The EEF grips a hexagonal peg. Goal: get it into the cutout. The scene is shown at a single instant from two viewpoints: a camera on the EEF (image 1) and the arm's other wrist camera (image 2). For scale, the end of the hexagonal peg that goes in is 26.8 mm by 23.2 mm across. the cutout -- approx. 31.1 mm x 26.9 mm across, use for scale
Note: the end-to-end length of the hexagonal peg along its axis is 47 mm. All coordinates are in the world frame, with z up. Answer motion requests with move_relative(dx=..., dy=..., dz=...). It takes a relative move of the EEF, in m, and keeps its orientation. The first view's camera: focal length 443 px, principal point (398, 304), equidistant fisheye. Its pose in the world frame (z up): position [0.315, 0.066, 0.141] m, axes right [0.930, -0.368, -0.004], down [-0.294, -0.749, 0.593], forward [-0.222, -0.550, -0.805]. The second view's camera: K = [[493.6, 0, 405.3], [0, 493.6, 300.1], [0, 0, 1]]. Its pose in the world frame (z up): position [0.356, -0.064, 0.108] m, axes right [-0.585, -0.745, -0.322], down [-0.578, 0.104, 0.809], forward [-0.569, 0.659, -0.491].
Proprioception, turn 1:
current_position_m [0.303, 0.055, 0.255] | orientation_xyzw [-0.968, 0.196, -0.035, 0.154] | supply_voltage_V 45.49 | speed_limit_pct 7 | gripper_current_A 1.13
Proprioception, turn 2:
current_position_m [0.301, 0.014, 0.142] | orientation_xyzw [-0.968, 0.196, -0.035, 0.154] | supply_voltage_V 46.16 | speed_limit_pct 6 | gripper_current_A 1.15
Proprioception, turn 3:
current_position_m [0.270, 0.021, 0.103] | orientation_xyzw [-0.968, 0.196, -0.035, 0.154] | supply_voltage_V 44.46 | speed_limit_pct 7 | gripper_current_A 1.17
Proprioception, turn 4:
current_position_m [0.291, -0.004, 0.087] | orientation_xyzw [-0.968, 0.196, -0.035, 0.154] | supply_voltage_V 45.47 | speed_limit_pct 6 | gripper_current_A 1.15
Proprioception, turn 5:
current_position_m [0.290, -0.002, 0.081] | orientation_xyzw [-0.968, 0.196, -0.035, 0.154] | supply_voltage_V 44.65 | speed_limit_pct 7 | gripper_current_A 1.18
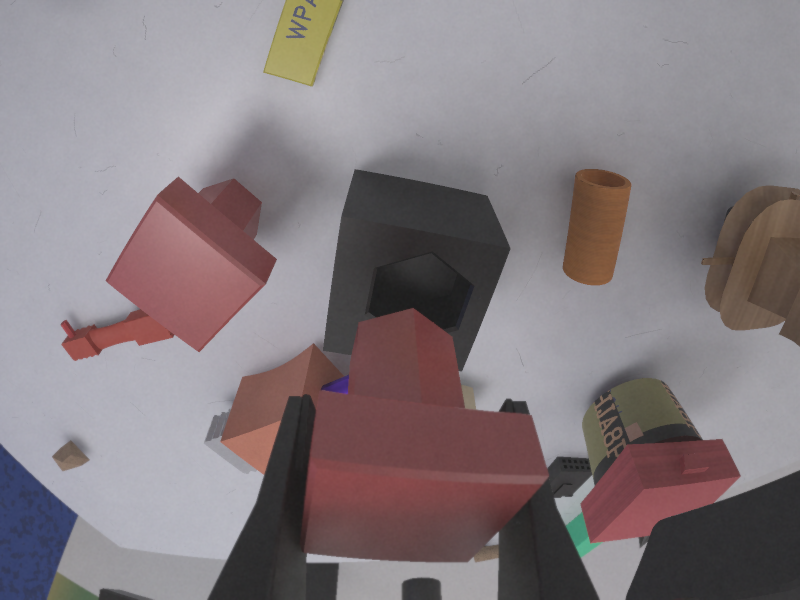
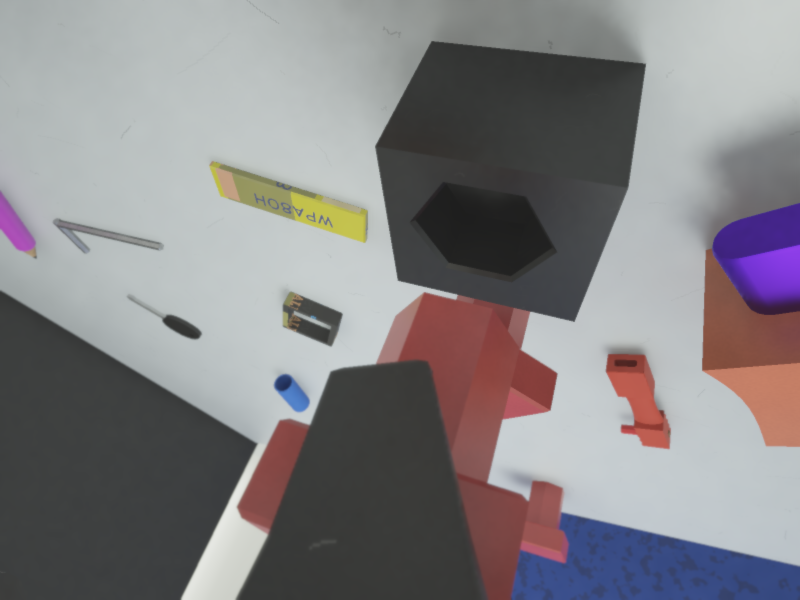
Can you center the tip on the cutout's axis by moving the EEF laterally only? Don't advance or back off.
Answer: move_relative(dx=0.005, dy=-0.003, dz=0.000)
